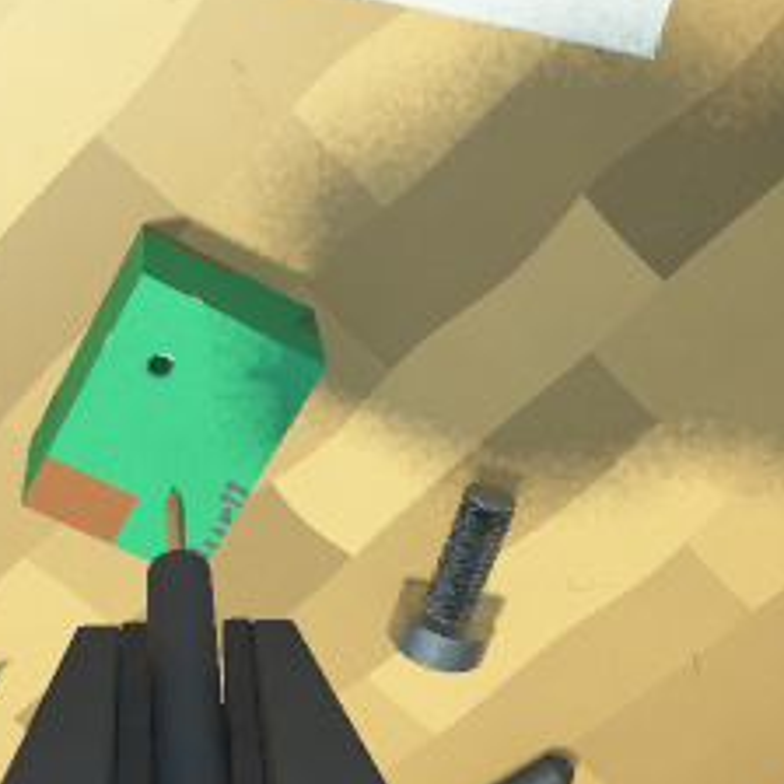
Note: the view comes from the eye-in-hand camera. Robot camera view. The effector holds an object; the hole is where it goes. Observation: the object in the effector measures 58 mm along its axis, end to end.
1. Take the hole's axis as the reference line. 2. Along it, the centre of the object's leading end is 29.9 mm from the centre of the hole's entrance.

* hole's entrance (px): (160, 367)
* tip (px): (173, 487)
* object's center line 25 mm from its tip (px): (181, 614)
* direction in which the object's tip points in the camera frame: [-0.06, -0.58, 0.81]
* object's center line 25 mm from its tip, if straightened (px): (176, 602)
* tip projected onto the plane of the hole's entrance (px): (171, 381)
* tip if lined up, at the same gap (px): (161, 472)

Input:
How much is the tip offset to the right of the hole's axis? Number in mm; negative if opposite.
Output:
1.3

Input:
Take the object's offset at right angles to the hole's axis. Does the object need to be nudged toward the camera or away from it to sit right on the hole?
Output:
Toward it

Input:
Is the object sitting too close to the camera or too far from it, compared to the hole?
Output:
Too far

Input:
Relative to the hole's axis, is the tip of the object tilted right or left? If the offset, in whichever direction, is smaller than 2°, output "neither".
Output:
neither

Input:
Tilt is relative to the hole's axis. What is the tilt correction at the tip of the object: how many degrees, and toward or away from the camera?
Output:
3° away from the camera

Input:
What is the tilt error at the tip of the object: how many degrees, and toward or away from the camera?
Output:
3° toward the camera
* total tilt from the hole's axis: 3°
